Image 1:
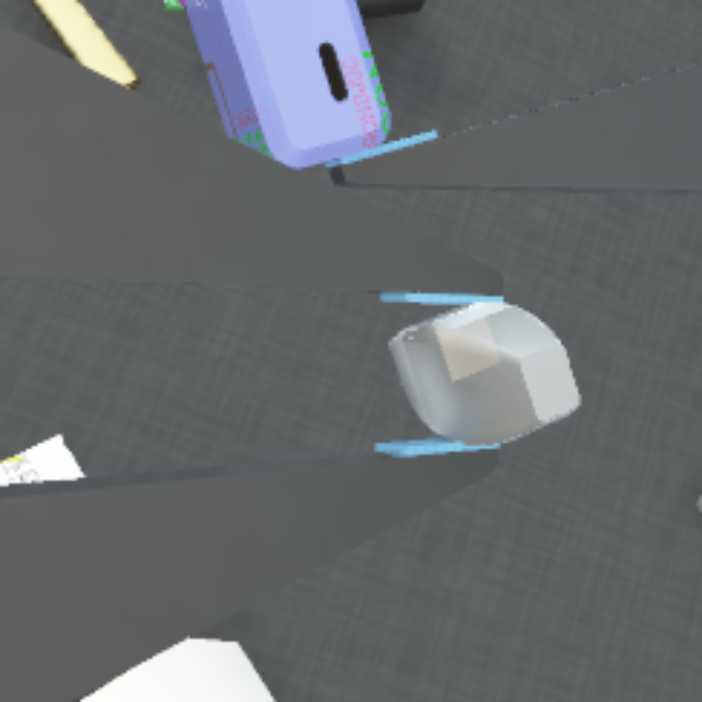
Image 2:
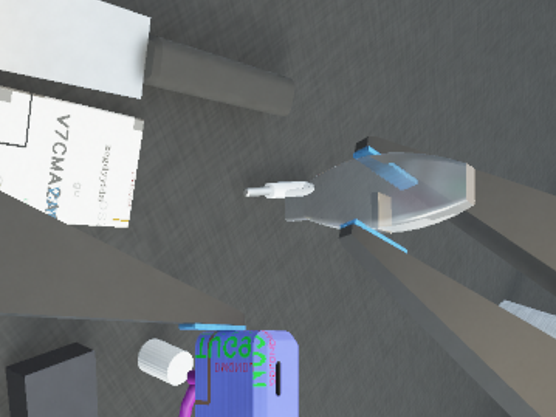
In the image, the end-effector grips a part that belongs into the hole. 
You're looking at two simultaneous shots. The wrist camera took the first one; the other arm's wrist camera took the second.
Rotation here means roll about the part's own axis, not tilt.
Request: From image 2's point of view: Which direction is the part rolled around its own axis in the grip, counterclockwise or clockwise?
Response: Counterclockwise
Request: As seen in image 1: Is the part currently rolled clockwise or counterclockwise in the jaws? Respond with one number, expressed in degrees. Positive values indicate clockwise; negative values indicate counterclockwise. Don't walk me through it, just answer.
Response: -21
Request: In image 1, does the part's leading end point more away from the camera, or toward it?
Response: Away
